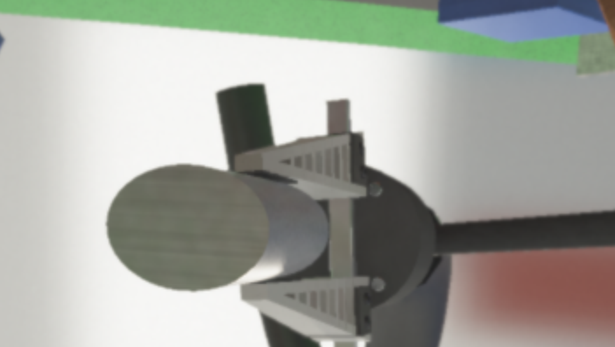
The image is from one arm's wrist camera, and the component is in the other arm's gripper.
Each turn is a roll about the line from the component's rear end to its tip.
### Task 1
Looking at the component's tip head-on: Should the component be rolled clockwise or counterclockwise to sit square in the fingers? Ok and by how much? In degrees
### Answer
counterclockwise, 6.1°

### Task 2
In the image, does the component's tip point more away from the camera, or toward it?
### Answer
toward
